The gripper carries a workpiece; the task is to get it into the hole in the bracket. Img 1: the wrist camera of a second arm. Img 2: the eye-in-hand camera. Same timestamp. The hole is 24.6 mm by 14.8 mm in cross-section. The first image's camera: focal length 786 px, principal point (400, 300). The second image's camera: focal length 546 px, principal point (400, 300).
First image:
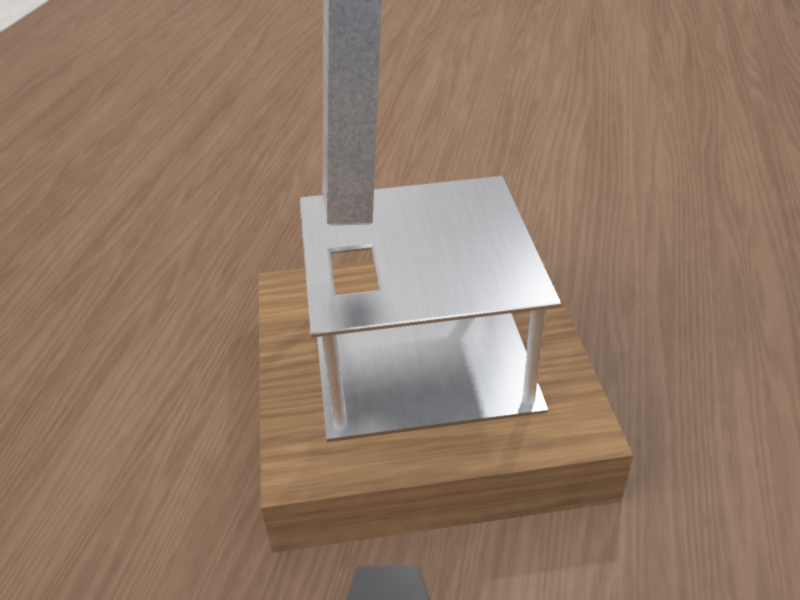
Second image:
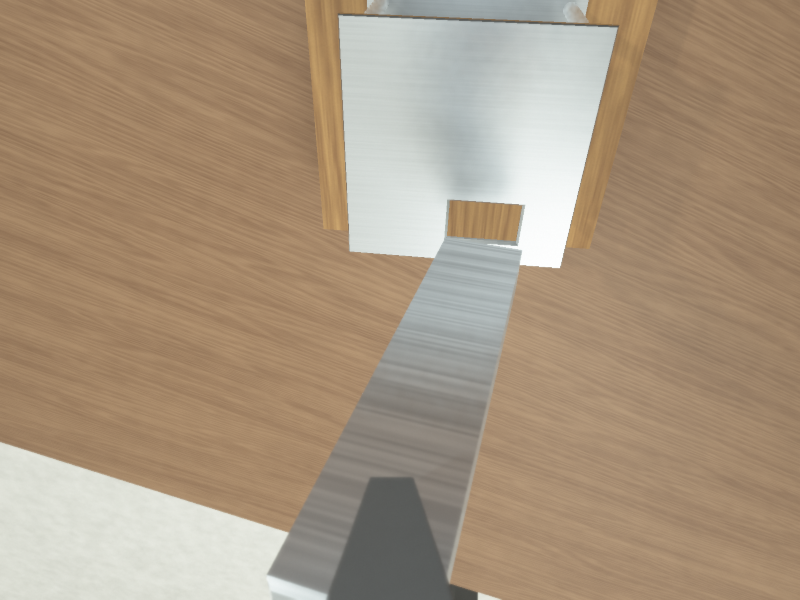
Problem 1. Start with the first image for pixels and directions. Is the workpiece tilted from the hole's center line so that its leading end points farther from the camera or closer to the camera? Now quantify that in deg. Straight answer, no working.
10 degrees closer
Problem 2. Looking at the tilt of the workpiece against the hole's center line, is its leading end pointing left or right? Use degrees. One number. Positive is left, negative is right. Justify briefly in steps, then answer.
Leading end at (346, 211)
50 mm back along its center line: (350, 52)
If it were straight, that would be at (332, 63)
The difference has a component of 18.8 px right
At about 3.51 px/mm, that's 18.8 / 3.51 = 5.4 mm
Its tail end leans asin(5.4 / 50) = 6° that way, so its leading end points left
=> 6
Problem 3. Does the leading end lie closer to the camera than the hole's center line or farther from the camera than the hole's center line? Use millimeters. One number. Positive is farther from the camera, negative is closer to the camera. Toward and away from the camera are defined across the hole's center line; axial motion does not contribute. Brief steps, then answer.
The first image: leading end at (346, 211), hole at (354, 268)
The second image: leading end at (481, 262), hole at (483, 223)
Let g be the gap along the axis, d the offset away from the first image's camera, and s the offset to the right in the first image
s ≈ -0.6 mm
In the first image it looks 18.7 mm out along the axis: 0.78 g + 0.62 d = 18.7
In the second image it looks -0.8 mm across the axis (right is positive): -0.99 d + 0.15 s = -0.8
Solving: g = 23.4 mm, d = 0.7 mm
=> 0.7
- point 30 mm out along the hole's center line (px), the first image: (347, 194)
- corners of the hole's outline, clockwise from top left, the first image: (329, 249), (371, 245), (379, 289), (335, 294)
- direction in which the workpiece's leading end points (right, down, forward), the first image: [-0.05, 0.86, 0.50]
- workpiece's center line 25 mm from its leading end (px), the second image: (466, 302)
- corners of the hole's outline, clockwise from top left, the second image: (449, 201), (522, 206), (515, 244), (446, 238)
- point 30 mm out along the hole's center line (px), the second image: (483, 273)
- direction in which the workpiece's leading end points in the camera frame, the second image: [0.28, -0.50, 0.82]
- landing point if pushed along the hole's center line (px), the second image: (481, 224)
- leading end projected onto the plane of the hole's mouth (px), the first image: (352, 267)
